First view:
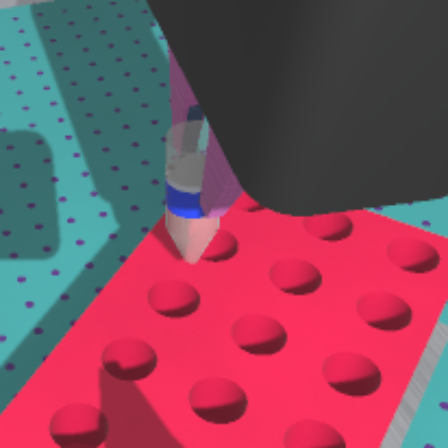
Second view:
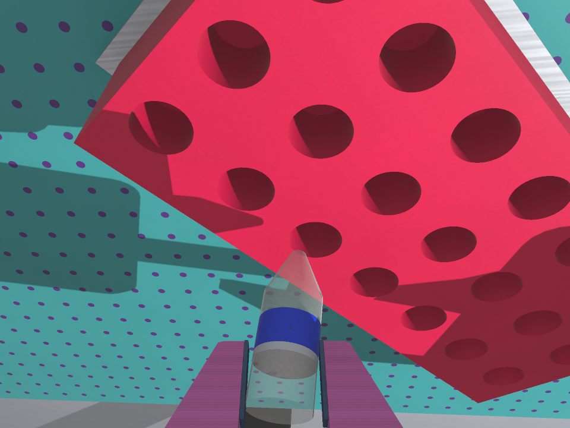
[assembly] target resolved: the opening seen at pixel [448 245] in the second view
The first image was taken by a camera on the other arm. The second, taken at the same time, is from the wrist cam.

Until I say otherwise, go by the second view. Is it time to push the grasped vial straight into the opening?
No. Swing the grasped vial's rear end 4° right and 2° toward the camera, pivoting on its tip. Shift the grasped vial 41.9 mm right and 13.8 mm away from the camera. Then guide it straight in.
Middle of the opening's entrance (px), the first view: (217, 399)
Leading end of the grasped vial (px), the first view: (191, 259)
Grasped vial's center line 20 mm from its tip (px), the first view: (193, 205)
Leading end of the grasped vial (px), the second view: (298, 254)
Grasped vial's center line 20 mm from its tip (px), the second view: (290, 318)
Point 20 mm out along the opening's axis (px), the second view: (461, 301)
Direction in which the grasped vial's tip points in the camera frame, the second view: [0.12, -0.74, 0.66]
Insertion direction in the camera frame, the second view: [0.06, -0.71, 0.70]
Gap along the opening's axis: 10.6 mm
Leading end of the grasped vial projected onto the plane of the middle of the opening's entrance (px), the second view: (300, 226)
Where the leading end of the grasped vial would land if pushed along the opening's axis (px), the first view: (187, 284)
